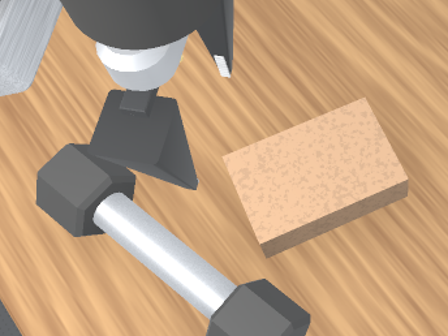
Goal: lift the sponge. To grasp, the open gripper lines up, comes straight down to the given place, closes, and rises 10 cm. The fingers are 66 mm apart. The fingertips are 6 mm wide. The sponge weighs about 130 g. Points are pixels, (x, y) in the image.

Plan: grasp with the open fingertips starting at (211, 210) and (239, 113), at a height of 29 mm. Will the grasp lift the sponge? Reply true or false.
false
